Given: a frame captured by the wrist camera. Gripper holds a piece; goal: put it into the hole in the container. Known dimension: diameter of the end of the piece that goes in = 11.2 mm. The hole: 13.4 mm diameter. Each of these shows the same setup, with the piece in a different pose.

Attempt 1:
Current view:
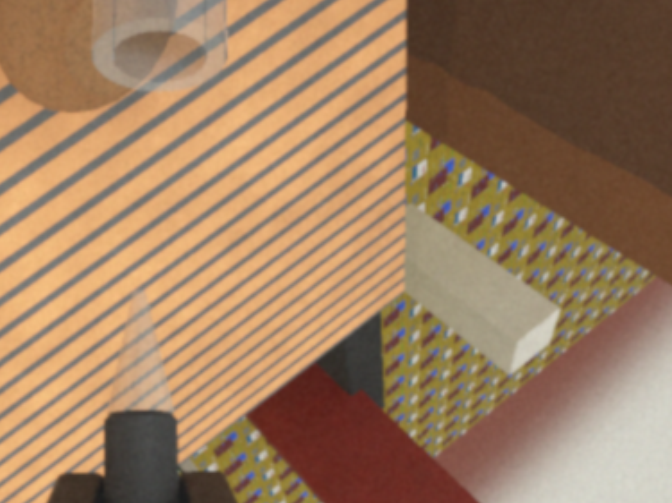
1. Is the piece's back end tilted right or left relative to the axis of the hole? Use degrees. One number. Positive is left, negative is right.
-1.4
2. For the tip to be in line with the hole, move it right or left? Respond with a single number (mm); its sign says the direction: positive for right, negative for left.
+2.8
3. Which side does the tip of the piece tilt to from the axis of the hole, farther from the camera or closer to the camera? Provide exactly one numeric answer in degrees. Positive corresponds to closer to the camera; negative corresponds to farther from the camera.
-2.3
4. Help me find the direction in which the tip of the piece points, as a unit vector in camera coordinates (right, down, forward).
[-0.01, -0.96, 0.26]

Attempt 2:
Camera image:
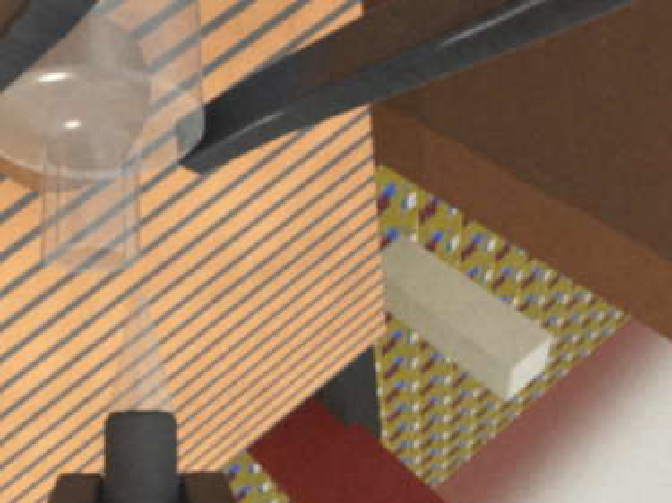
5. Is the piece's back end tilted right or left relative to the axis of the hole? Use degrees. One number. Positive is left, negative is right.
0.0
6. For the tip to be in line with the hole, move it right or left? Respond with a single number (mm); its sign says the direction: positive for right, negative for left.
-8.9
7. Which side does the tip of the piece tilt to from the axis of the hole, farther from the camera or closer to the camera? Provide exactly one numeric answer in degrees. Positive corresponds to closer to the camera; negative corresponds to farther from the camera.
0.0
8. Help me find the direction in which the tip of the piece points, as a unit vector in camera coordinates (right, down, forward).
[-0.01, -0.96, 0.26]

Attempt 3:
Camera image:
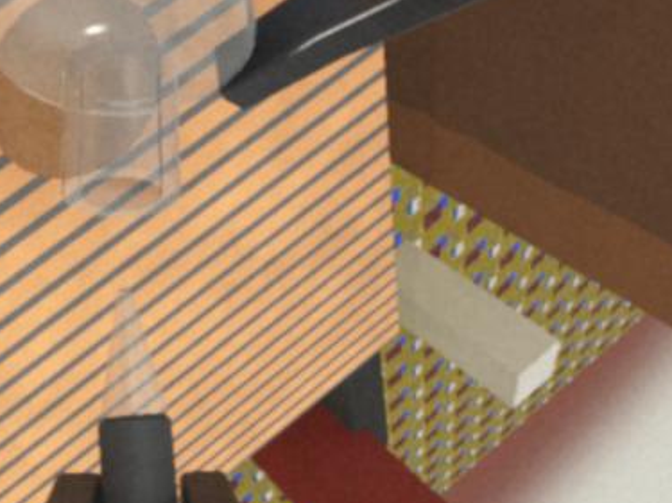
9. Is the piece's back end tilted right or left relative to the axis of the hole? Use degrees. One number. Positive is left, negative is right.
-4.0
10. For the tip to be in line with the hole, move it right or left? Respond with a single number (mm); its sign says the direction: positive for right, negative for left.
-0.4
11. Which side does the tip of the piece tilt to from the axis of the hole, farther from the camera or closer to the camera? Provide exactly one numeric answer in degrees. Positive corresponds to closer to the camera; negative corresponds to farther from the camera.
+5.4
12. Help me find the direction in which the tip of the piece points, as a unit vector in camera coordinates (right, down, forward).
[-0.08, -0.98, 0.18]

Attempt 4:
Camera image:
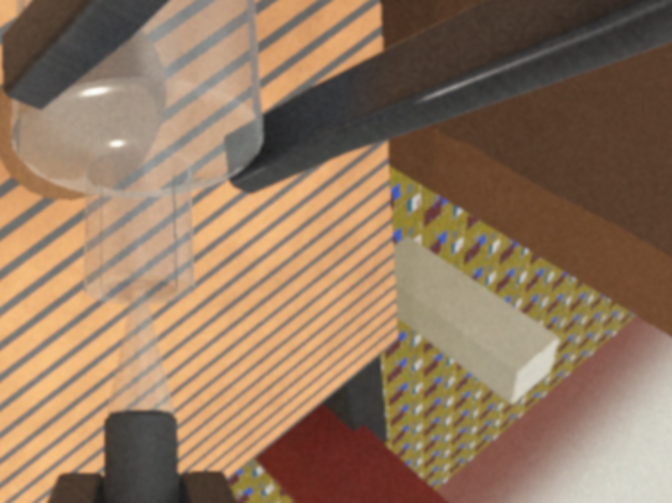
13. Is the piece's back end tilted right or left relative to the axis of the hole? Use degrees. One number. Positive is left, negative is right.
0.0
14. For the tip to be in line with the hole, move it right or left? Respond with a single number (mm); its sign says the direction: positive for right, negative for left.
0.0
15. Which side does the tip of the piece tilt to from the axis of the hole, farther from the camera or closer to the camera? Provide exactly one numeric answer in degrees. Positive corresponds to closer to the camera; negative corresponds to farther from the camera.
0.0
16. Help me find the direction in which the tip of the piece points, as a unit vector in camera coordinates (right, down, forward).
[-0.01, -0.96, 0.26]

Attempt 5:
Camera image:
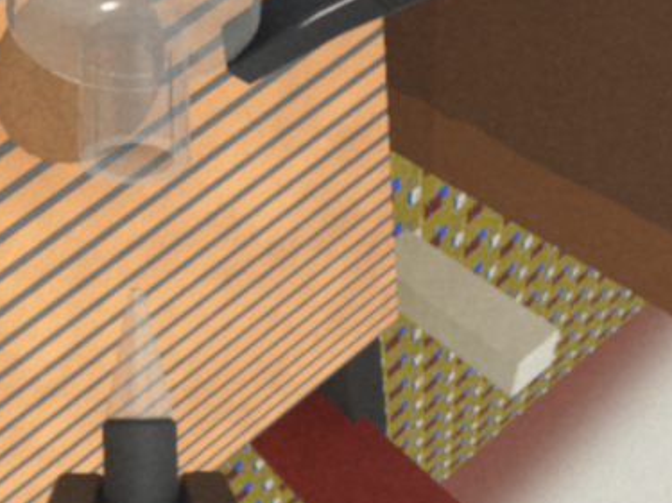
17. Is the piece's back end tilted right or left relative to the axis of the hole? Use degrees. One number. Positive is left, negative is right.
-0.8
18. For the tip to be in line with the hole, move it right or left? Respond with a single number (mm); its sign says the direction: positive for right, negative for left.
0.0
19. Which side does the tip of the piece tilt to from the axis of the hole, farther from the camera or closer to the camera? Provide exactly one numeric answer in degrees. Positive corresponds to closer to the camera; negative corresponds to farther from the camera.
+8.8
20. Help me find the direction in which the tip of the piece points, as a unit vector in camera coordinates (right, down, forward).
[-0.03, -0.99, 0.11]
